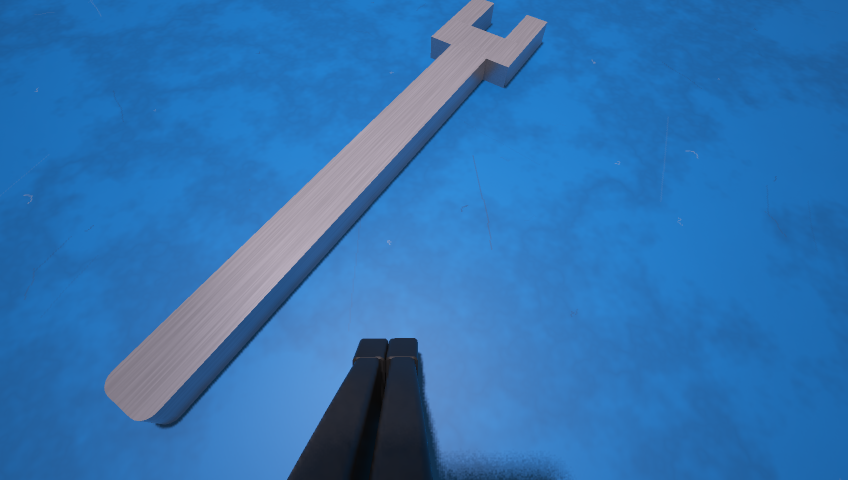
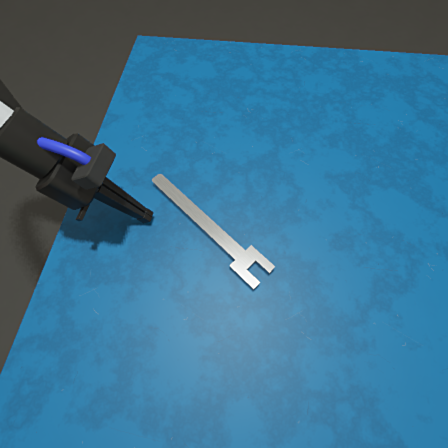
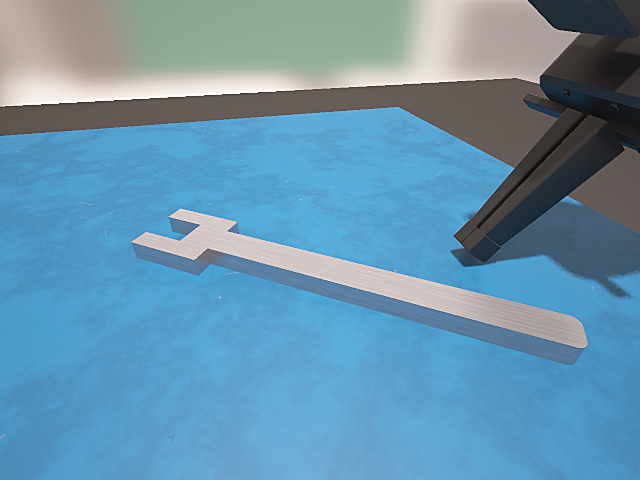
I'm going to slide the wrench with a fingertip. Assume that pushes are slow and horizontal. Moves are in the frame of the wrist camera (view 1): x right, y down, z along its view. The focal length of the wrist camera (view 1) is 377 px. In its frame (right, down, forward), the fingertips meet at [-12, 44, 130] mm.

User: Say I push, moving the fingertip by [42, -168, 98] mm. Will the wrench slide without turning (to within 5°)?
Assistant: No.
